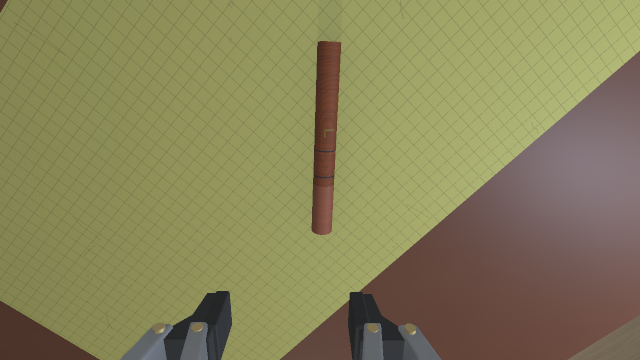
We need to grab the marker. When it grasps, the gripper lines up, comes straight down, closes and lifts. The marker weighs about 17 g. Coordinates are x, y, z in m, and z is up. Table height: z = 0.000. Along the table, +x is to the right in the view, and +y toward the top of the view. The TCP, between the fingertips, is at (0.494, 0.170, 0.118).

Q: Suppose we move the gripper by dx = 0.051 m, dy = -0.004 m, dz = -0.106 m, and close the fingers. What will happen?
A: A finger hits the marker on the way in.
